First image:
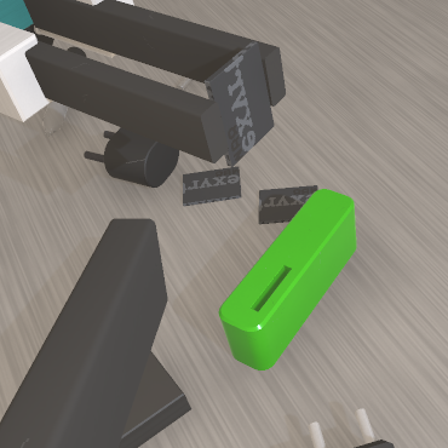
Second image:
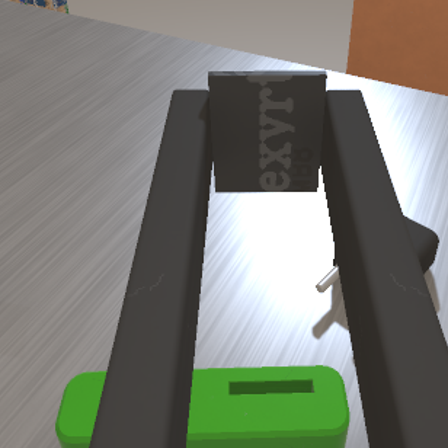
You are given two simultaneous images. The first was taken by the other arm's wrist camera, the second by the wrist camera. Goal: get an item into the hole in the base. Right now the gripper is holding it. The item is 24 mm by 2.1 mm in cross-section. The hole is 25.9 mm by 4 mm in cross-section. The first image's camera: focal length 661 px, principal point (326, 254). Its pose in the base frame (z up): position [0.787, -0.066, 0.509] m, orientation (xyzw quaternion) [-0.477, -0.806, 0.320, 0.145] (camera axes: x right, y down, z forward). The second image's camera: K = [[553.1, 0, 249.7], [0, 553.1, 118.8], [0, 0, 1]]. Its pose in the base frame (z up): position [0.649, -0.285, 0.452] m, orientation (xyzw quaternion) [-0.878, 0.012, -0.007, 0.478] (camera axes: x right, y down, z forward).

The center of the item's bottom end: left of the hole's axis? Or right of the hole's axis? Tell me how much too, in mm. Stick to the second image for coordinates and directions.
3 mm left
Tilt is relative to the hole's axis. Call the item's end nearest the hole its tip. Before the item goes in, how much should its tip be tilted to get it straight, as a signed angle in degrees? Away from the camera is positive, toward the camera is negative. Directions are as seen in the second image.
-3°
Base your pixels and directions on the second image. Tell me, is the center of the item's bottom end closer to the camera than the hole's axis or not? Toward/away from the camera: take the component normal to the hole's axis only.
No
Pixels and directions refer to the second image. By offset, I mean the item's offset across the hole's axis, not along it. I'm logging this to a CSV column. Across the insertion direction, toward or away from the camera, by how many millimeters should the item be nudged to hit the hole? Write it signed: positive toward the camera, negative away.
3
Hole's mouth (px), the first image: (271, 287)
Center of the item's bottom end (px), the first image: (251, 145)
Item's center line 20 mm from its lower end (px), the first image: (239, 94)
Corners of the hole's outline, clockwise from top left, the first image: (284, 264), (291, 268), (258, 311), (250, 307)
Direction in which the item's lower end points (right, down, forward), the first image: [0.10, 0.68, 0.73]
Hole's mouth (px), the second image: (271, 387)
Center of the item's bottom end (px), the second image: (266, 190)
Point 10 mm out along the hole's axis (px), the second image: (271, 367)
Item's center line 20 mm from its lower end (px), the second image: (266, 121)
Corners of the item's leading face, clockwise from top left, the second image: (215, 187), (316, 186), (317, 192), (215, 193)
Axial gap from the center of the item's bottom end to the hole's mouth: 76 mm
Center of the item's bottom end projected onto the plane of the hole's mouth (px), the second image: (262, 378)
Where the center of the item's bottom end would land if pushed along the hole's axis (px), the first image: (280, 285)
